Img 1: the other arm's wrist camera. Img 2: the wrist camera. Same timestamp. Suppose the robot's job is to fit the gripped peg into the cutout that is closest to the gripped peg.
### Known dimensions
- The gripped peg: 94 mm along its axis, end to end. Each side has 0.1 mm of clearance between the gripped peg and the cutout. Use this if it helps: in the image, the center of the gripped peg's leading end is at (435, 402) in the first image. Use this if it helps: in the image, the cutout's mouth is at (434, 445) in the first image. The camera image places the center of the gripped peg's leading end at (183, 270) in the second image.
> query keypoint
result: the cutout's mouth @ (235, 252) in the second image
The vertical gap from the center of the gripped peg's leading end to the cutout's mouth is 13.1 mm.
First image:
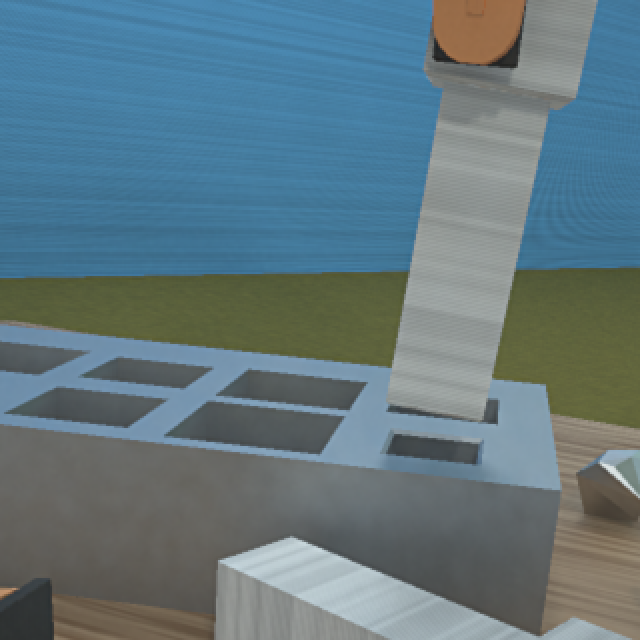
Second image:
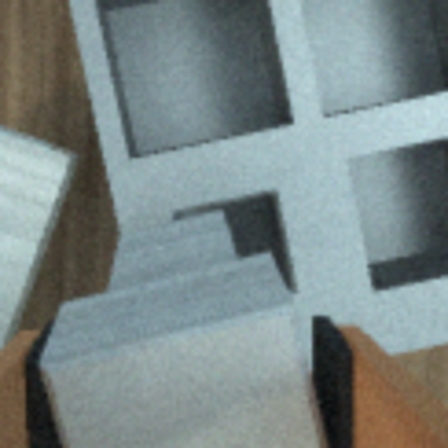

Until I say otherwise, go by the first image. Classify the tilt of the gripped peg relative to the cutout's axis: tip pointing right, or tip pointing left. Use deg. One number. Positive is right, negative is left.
-5
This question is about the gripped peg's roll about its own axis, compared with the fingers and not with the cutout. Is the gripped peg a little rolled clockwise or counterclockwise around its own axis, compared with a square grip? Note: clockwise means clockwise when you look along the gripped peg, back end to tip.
Counterclockwise
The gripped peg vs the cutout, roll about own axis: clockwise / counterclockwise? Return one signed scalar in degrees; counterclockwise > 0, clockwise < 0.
+2
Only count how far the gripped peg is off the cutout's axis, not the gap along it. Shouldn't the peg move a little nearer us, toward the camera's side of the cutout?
No
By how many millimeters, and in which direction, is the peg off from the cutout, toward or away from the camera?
11.1 mm toward the camera
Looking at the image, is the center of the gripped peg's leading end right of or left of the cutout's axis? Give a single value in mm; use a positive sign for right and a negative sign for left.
-0.7
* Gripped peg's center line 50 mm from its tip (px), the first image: (481, 170)
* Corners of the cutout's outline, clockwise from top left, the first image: (394, 429), (479, 439), (477, 463), (384, 452)
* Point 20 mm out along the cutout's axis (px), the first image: (442, 362)
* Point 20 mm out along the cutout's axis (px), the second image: (239, 264)
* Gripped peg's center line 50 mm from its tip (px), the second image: (189, 343)
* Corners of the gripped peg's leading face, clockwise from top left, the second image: (124, 236), (219, 212), (241, 304), (148, 327)
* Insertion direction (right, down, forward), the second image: [-0.02, -0.09, 1.00]
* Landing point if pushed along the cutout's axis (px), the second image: (184, 262)
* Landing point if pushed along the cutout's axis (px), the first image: (429, 459)
